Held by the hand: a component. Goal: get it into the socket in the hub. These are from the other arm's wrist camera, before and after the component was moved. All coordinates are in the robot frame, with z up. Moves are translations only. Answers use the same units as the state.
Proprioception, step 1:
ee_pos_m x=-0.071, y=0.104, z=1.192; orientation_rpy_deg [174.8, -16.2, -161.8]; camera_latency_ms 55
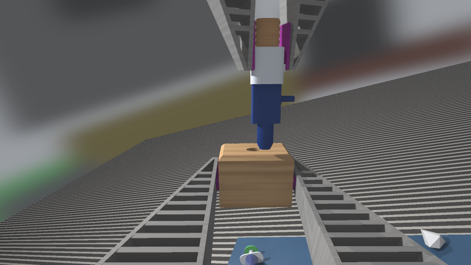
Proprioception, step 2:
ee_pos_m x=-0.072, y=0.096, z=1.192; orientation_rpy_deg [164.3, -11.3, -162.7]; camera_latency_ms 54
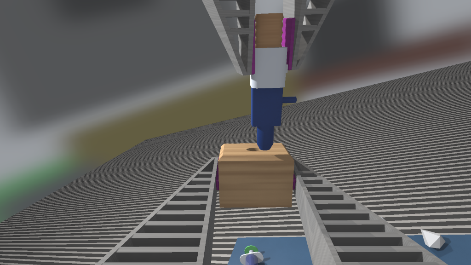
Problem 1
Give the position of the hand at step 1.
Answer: x=-0.071, y=0.104, z=1.192
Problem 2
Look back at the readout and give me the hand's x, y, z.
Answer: x=-0.072, y=0.096, z=1.192
